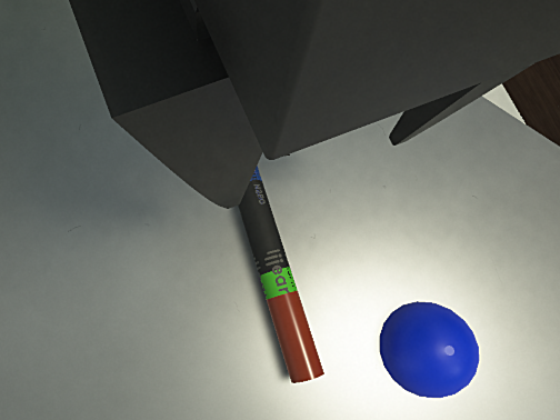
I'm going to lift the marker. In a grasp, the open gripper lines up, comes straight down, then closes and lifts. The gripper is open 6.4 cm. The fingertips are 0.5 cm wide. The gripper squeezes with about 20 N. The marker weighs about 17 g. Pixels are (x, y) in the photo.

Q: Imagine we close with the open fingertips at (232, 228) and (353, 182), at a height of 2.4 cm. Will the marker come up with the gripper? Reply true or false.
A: false
